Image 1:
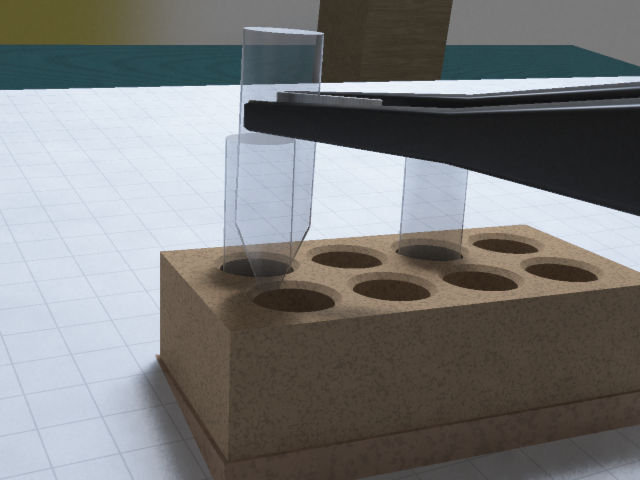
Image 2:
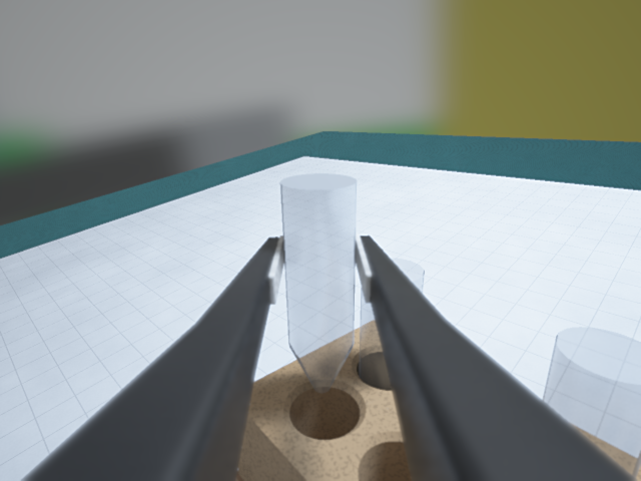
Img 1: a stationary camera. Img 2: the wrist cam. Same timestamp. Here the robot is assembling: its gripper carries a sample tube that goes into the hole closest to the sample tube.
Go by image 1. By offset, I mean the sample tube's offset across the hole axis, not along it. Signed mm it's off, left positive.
8 mm
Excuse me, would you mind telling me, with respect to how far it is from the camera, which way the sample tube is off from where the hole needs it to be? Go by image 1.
Too far from the camera
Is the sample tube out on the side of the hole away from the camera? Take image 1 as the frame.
Yes
